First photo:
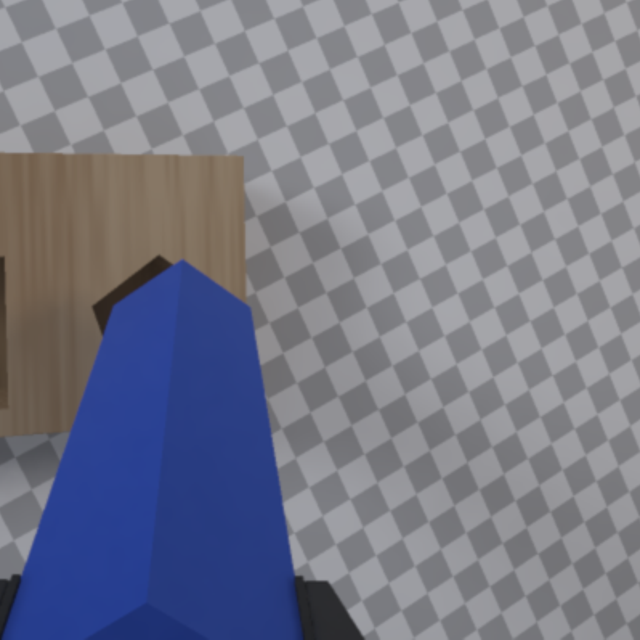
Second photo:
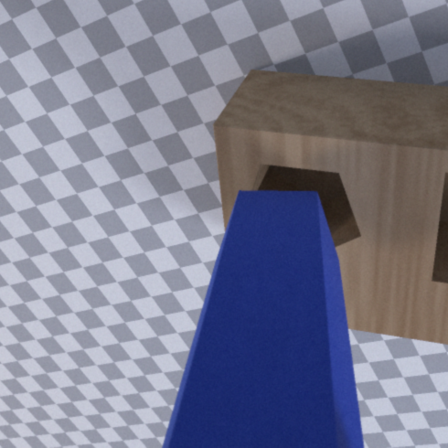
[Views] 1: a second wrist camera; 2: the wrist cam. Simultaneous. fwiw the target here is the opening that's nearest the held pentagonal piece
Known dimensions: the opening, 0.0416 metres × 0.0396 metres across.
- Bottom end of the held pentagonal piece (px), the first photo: (182, 327)
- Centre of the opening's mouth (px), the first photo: (160, 325)
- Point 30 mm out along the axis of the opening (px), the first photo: (179, 336)
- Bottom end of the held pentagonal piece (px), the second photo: (277, 240)
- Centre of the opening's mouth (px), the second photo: (300, 212)
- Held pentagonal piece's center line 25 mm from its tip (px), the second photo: (275, 275)
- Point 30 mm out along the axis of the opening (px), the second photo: (277, 272)
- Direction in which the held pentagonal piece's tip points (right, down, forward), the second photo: [-0.02, -0.30, 0.95]
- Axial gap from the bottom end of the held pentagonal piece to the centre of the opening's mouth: 14.8 mm
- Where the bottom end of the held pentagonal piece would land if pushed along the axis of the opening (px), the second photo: (289, 212)
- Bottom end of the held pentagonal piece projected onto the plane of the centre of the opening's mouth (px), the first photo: (172, 322)

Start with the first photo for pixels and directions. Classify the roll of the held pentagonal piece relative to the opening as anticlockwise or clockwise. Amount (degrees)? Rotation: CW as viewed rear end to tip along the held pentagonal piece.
0.0°

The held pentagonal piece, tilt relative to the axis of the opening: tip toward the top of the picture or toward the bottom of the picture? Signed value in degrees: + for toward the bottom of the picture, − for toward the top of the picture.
-17.0

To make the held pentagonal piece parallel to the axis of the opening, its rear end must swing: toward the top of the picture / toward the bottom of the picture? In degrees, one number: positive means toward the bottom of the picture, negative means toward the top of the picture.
-17.0

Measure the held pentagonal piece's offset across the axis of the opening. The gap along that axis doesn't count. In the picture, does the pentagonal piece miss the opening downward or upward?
It misses upward in the picture.

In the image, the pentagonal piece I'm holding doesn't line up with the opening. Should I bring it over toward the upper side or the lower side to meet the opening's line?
lower

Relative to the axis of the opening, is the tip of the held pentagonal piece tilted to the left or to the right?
Right

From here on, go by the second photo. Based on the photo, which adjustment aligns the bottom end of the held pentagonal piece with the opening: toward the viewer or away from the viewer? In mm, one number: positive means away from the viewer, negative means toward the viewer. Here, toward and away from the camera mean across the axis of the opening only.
-1.9
